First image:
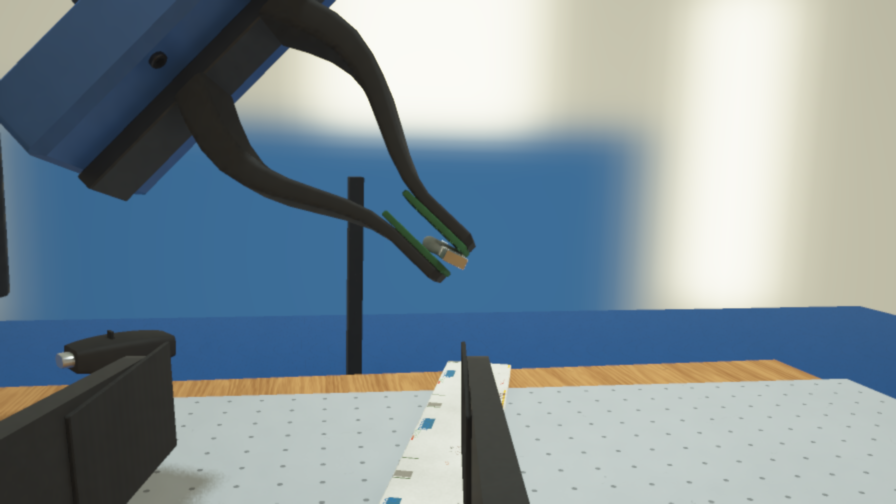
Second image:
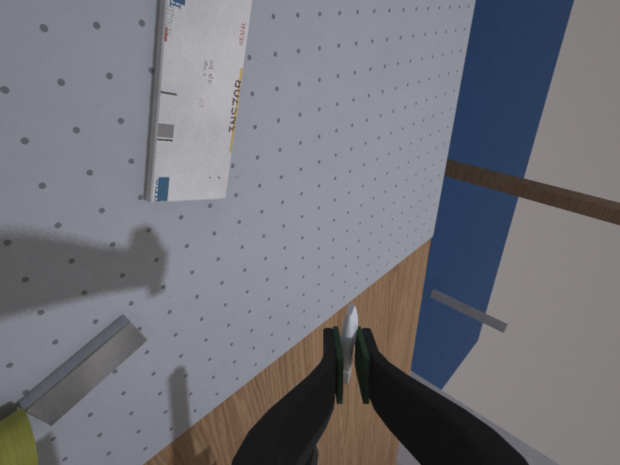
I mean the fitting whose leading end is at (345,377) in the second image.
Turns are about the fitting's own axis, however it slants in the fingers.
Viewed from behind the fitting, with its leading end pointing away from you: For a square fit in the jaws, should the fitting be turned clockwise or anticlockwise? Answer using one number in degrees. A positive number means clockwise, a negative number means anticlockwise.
-17.9
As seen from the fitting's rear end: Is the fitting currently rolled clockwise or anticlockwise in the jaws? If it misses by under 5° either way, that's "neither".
Clockwise
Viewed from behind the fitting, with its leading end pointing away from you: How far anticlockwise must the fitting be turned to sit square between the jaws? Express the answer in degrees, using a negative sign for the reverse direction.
17.9
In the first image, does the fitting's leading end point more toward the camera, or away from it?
Toward
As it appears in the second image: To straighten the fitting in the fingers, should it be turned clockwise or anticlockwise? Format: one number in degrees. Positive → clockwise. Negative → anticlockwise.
-17.9
